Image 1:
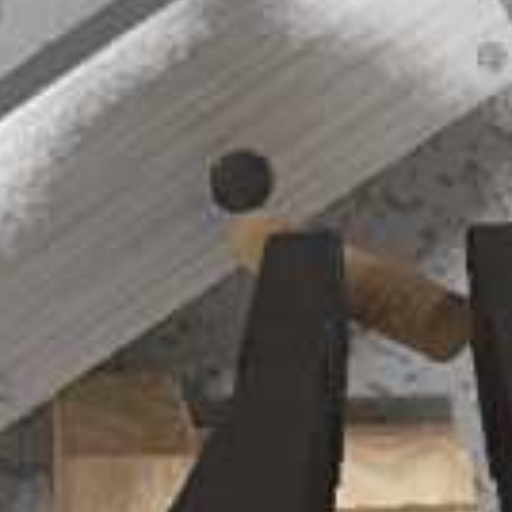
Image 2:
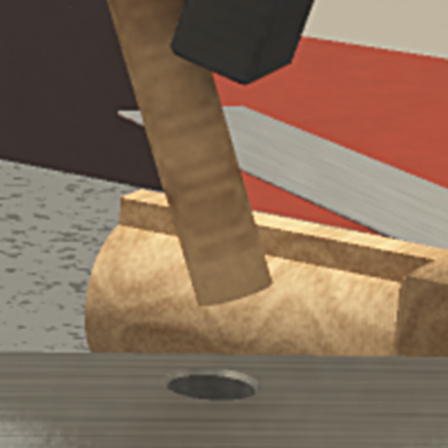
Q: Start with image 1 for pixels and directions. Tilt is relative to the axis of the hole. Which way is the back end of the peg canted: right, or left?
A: It's canted right.
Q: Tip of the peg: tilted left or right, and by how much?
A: Left by 21.2°
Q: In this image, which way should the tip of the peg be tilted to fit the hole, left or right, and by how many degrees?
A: Right, 21.2 degrees
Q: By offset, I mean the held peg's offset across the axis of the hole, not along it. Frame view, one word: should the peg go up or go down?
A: up
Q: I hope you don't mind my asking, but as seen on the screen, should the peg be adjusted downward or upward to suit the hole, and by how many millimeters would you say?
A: Upward, 5.1 mm
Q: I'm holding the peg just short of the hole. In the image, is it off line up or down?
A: down
